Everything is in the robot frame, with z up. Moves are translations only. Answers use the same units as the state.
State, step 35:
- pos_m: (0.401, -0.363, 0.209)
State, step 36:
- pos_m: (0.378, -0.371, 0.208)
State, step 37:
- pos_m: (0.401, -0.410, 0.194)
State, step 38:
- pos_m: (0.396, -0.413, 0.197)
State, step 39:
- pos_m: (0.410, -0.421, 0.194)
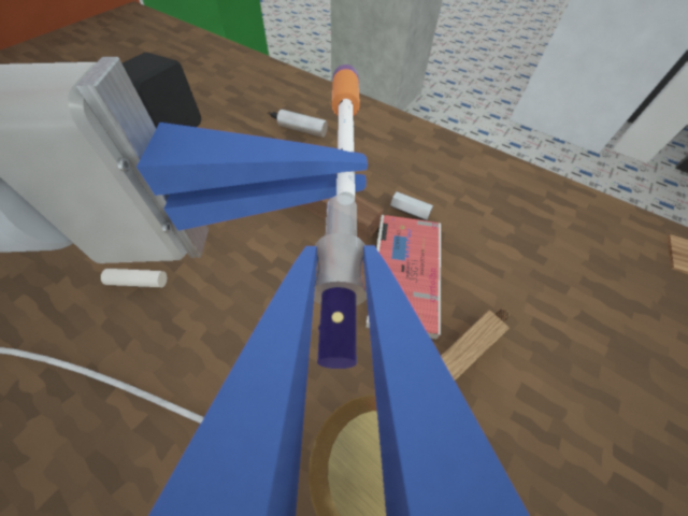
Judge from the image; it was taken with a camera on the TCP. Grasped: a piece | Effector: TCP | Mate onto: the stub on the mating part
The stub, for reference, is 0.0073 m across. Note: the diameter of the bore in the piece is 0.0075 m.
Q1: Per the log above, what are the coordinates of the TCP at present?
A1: (0.410, -0.421, 0.194)
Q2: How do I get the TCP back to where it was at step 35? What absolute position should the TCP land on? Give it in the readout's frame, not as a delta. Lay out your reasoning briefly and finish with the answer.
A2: Now at (0.410, -0.421, 0.194)
Move by (-0.009, 0.058, 0.015)
x: 0.410 - 0.009 = 0.401
y: -0.421 + 0.058 = -0.363
z: 0.194 + 0.015 = 0.209
So: (0.401, -0.363, 0.209)
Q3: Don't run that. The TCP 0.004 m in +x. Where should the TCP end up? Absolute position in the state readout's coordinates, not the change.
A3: (0.414, -0.421, 0.194)
